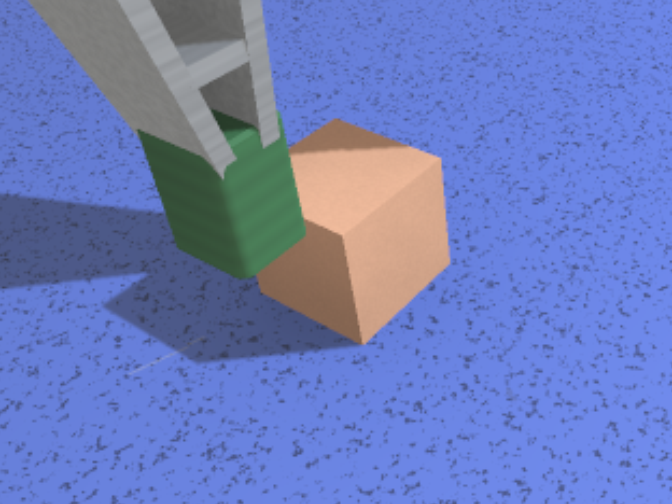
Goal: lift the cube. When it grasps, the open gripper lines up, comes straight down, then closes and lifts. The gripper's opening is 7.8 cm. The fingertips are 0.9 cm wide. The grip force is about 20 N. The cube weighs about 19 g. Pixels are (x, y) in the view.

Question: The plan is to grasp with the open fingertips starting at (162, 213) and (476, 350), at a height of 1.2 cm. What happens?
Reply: It's held firmly, and lifts cleanly.
